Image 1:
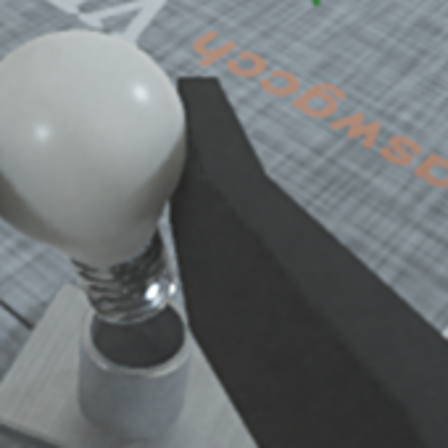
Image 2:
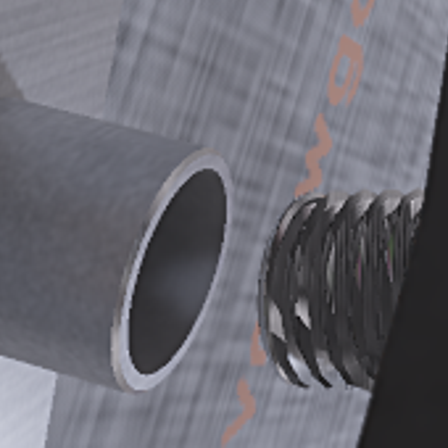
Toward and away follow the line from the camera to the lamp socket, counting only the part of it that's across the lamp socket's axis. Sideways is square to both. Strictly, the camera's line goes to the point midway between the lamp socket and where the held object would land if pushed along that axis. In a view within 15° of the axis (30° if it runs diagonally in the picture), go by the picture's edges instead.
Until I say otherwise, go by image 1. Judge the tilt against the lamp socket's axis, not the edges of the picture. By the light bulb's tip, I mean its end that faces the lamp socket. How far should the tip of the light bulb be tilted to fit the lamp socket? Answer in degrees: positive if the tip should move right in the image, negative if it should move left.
-17°

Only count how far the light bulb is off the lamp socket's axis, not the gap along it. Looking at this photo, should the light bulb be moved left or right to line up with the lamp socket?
It should be moved right.
